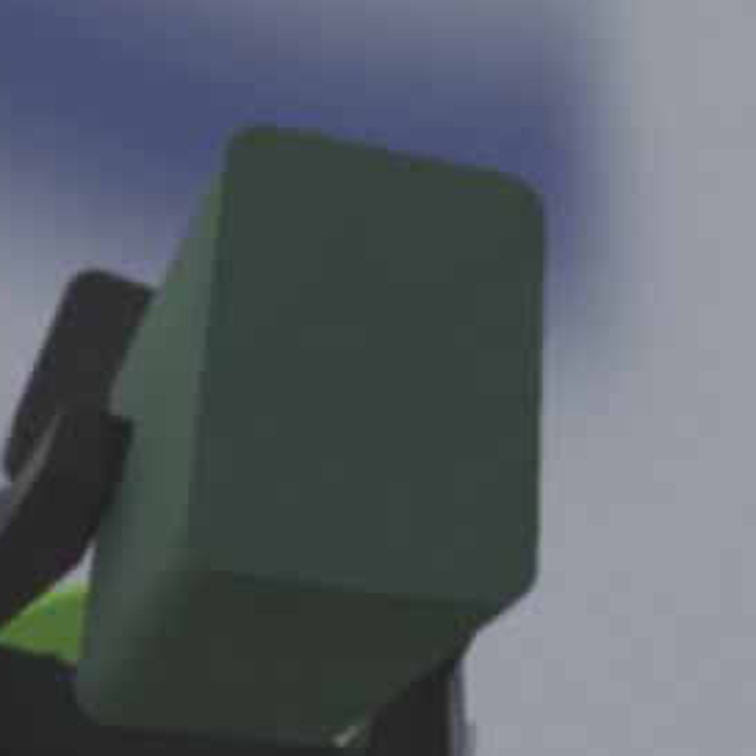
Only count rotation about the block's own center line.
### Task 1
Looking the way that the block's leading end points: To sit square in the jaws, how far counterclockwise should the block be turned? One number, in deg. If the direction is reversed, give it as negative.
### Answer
11
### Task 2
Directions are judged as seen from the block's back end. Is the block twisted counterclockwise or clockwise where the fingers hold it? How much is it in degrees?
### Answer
11 deg clockwise
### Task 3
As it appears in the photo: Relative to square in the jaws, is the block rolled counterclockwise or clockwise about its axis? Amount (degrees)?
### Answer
11 deg counterclockwise
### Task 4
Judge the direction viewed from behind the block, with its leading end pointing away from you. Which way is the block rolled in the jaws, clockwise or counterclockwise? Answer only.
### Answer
Clockwise
